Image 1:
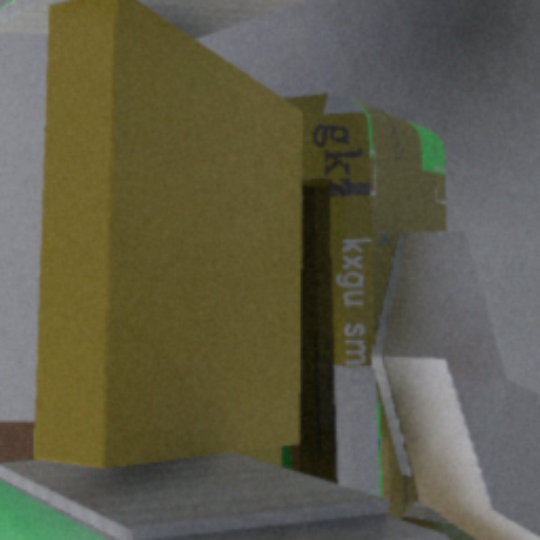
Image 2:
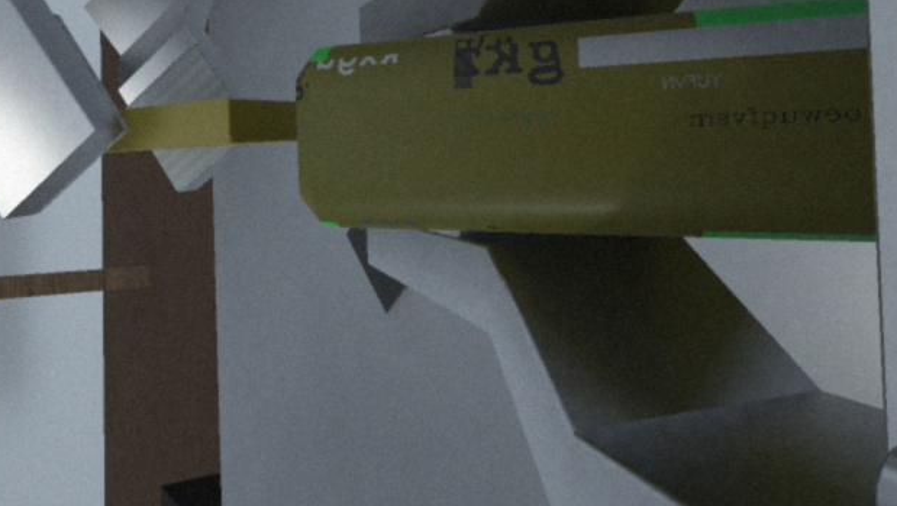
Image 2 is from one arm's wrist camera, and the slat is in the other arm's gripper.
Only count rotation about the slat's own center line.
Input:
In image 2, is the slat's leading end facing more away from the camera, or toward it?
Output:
toward
